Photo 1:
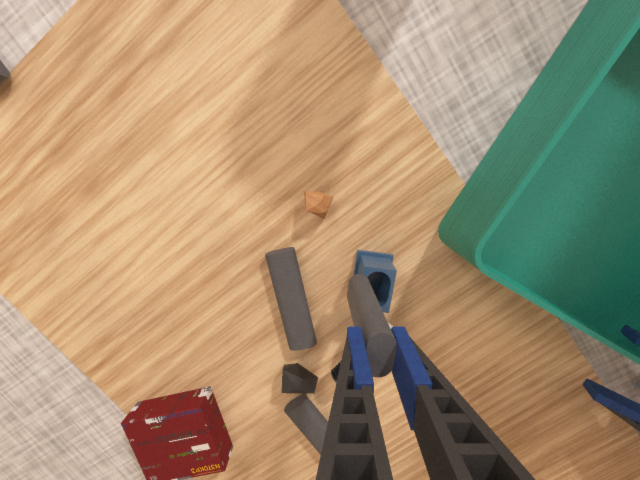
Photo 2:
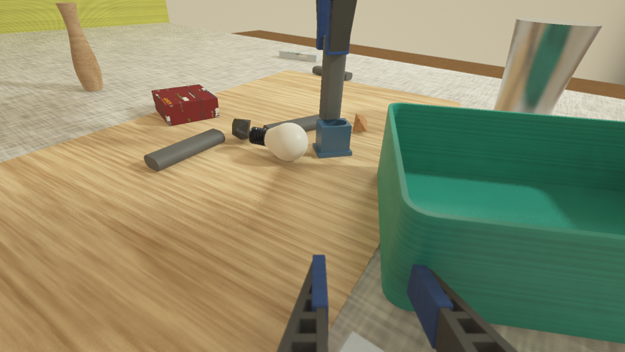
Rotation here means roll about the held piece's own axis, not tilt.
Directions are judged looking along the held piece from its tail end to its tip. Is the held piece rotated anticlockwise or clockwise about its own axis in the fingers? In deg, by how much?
6° clockwise

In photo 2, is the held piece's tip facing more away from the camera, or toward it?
Away

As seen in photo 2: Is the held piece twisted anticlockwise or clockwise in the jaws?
Clockwise

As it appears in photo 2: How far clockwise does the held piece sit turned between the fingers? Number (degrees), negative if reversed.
6

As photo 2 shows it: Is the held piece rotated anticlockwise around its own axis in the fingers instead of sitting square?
No
